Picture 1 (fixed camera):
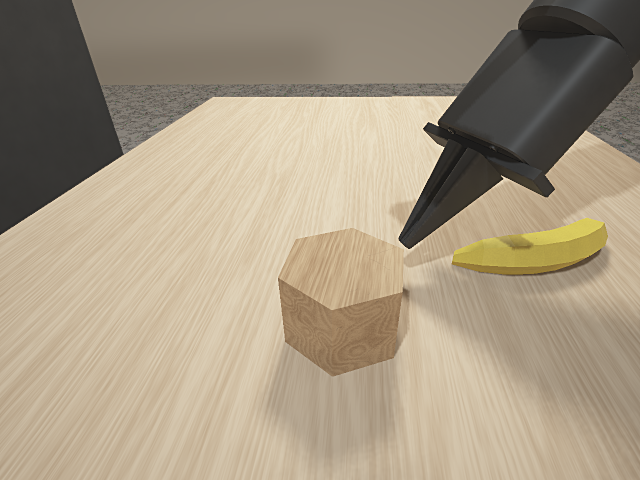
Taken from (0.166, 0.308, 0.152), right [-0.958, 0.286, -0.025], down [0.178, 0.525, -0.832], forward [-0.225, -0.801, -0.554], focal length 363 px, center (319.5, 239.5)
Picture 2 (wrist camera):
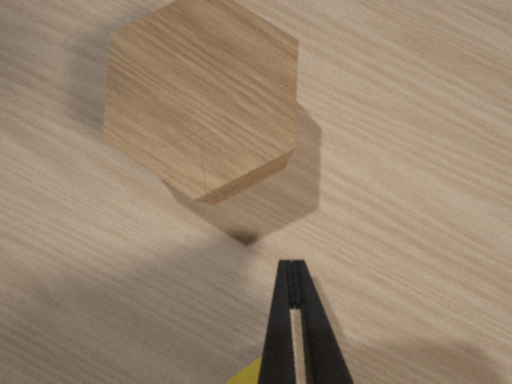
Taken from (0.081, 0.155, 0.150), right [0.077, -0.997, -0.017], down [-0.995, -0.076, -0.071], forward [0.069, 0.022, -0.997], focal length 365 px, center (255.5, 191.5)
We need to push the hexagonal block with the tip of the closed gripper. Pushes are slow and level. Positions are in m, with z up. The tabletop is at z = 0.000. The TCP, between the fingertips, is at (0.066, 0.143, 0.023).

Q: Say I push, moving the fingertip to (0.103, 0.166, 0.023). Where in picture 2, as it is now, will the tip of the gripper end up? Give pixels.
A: (233, 152)

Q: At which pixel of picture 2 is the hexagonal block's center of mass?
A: (211, 111)

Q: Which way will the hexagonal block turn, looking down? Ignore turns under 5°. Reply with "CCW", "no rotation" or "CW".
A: no rotation

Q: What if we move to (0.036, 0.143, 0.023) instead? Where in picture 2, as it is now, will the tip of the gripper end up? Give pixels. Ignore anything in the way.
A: (284, 353)

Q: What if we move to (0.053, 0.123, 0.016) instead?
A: (344, 302)
